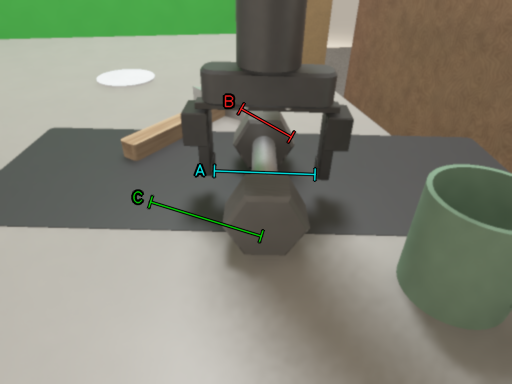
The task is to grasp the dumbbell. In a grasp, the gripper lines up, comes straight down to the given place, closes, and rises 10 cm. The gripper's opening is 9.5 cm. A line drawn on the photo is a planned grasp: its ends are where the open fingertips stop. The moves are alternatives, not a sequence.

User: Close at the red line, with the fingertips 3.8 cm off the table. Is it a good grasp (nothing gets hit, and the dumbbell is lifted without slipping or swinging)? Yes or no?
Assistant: No

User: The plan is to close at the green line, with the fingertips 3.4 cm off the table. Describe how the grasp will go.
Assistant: A finger catches its edge, and pushes it aside.
